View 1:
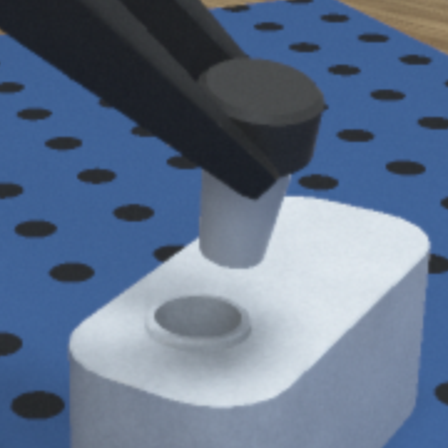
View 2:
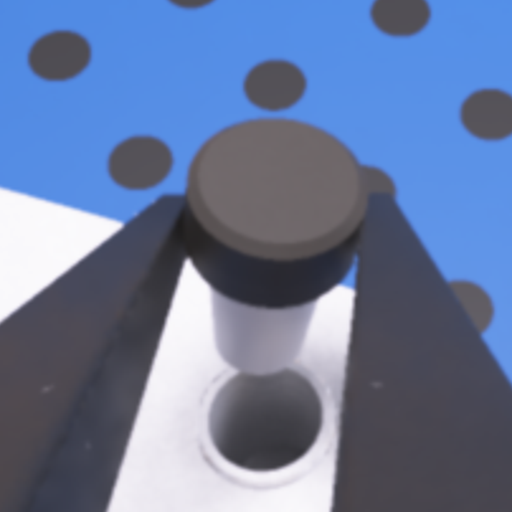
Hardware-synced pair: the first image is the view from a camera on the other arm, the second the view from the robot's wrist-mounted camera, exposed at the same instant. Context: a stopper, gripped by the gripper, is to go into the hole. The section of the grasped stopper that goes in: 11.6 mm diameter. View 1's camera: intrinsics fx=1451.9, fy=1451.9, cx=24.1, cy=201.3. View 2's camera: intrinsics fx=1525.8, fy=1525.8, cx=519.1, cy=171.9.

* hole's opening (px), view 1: [197, 316]
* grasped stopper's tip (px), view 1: [231, 248]
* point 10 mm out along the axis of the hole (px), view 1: [199, 252]
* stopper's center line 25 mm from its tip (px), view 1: [260, 91]
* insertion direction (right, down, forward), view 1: [0.03, 0.92, 0.40]
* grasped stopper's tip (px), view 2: [258, 336]
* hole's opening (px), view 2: [265, 417]
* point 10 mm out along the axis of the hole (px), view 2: [257, 381]
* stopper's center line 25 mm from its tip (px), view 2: [278, 184]
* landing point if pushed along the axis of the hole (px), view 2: [267, 378]
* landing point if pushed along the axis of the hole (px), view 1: [229, 320]
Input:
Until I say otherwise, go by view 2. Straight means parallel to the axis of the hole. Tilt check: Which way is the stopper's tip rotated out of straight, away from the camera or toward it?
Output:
The tip is rotated 6.3° toward the camera.
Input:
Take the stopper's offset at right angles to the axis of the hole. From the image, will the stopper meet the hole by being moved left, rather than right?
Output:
Yes
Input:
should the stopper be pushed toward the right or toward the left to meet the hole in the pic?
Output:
toward the left
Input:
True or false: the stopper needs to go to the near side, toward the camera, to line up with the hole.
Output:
True
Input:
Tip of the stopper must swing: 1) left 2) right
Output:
2
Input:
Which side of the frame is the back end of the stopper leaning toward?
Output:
Right
